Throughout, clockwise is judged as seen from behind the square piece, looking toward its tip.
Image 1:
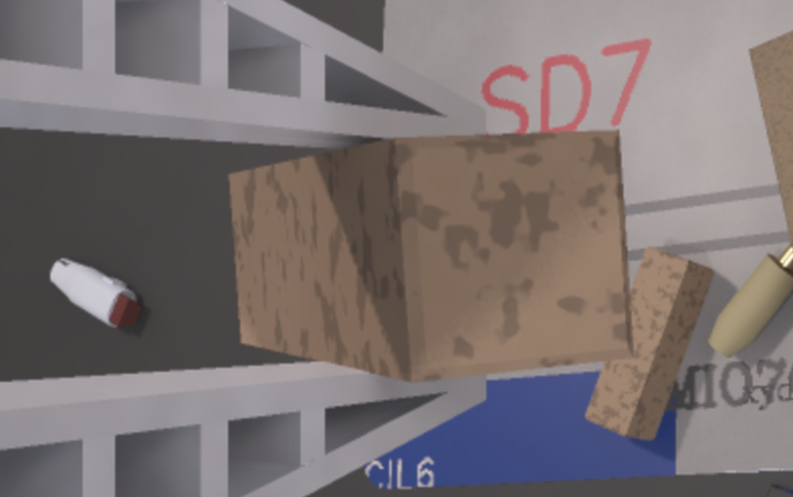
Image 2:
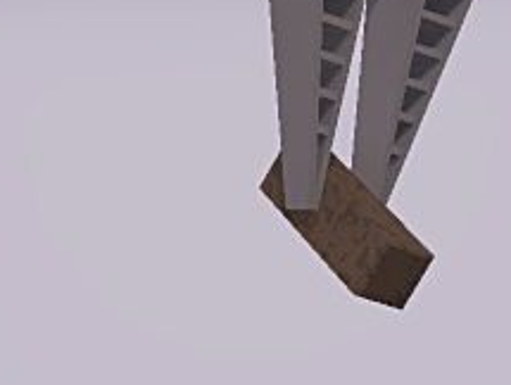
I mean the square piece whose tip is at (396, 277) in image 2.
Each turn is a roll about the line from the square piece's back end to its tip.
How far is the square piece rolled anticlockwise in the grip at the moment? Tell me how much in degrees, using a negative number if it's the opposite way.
4.0
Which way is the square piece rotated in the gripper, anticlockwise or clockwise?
anticlockwise
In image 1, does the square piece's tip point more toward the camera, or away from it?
away
